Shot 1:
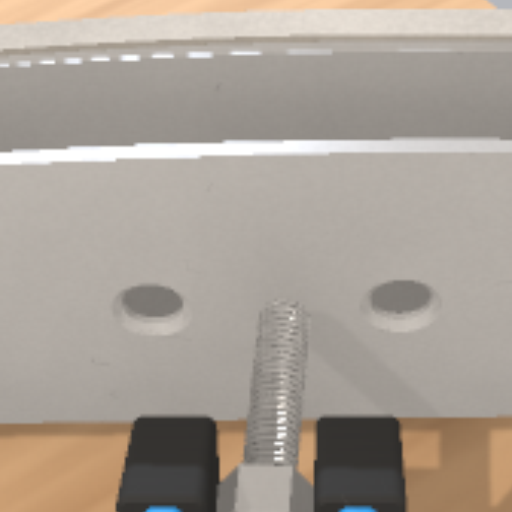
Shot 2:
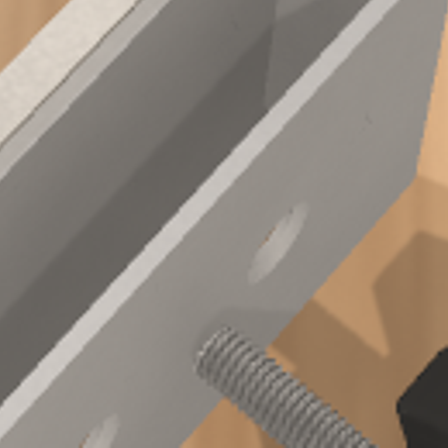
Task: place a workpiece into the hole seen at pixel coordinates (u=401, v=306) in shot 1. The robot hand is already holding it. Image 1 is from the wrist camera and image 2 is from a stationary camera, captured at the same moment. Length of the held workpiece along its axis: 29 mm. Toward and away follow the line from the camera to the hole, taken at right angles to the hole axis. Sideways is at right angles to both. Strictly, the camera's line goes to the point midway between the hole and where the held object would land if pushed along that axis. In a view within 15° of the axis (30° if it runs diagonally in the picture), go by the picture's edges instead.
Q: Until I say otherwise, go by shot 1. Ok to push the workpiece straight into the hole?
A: Not yet. Swing the workpiece's tail end 3 degrees to the right, pivoting on its tip. Shift the workpiece 13.5 mm to the right and 1.5 mm away from the viewer. Then slide it straight in.
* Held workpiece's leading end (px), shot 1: [284, 315]
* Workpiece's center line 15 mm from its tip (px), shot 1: [273, 424]
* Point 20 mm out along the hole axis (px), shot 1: [407, 451]
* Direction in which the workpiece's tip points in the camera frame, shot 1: [0.06, -0.85, 0.53]
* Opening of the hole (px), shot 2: [277, 243]
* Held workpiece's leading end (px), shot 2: [211, 347]
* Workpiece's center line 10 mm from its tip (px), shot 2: [292, 415]
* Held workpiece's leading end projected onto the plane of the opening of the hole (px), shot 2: [192, 332]
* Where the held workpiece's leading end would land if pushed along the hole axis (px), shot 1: [284, 300]
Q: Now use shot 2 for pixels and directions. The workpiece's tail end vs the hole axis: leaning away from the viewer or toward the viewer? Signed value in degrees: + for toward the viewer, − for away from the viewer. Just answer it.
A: 1
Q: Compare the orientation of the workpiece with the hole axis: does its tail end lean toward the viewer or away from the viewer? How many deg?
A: 1 degree toward
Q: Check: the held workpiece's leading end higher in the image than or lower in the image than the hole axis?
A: Lower
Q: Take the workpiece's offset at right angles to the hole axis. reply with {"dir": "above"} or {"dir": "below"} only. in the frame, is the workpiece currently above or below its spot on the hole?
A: {"dir": "below"}
